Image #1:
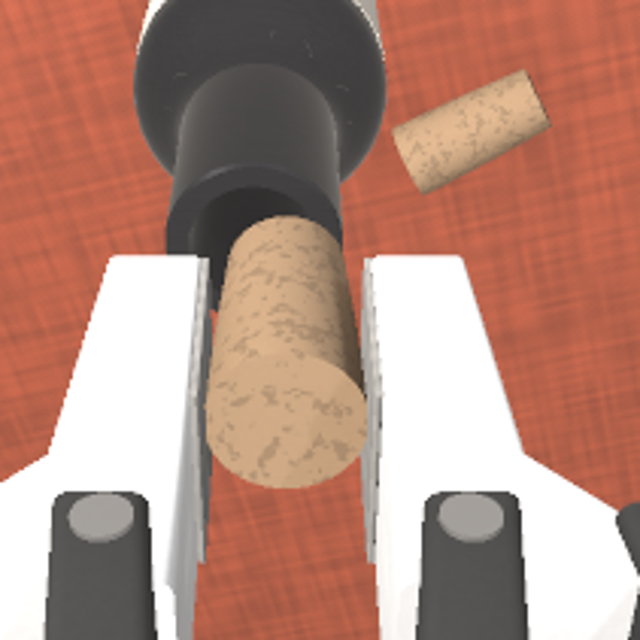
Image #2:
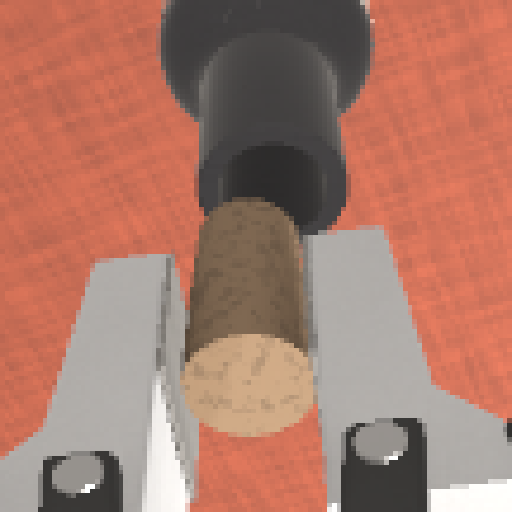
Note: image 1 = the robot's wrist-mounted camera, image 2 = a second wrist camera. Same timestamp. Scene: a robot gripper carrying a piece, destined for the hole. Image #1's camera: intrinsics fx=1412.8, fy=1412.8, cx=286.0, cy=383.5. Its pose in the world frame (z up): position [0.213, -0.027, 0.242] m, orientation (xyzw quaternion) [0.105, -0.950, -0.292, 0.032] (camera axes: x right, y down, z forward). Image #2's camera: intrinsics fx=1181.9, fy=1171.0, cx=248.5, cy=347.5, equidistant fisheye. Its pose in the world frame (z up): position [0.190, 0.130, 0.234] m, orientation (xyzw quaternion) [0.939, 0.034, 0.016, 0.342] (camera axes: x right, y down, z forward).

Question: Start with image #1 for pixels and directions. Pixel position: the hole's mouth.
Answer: [254, 245]
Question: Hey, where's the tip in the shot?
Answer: [286, 269]
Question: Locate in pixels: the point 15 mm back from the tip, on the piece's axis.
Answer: [286, 345]
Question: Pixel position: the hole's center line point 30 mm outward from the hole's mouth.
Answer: [247, 399]
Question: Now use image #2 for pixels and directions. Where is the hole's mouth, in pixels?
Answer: [272, 190]
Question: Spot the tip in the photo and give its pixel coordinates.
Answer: [247, 239]
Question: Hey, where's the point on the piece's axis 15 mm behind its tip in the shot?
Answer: [248, 313]
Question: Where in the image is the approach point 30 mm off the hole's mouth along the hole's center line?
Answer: [279, 335]
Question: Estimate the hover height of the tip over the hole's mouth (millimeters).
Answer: 8
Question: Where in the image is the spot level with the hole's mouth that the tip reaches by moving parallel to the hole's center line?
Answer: [247, 204]
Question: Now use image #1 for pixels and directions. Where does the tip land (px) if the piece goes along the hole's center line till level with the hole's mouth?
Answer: [286, 232]
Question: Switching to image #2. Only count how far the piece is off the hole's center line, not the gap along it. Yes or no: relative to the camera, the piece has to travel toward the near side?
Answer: Yes
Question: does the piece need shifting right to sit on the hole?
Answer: yes
